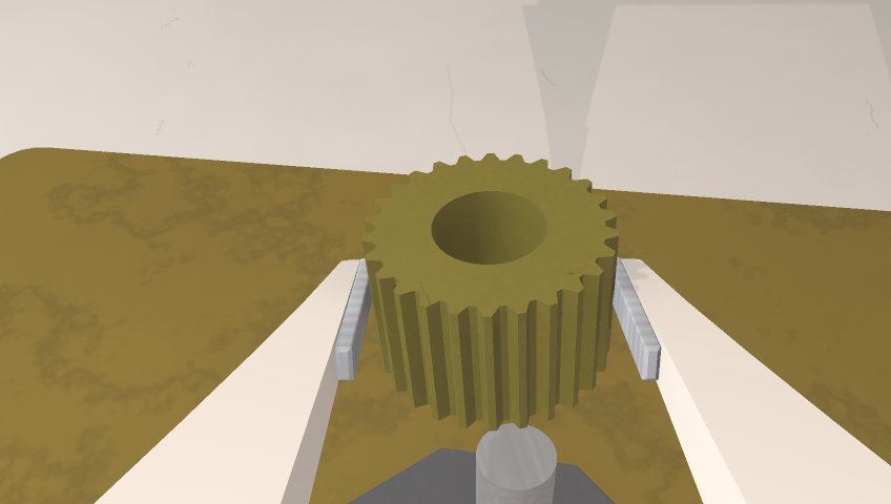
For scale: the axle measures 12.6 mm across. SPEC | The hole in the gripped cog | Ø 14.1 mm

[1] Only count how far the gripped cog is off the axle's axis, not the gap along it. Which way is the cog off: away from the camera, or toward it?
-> toward
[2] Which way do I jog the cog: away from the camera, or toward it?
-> away
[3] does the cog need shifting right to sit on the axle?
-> yes
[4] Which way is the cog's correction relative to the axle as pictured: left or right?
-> Right
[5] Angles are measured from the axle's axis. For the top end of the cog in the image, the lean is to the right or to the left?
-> left
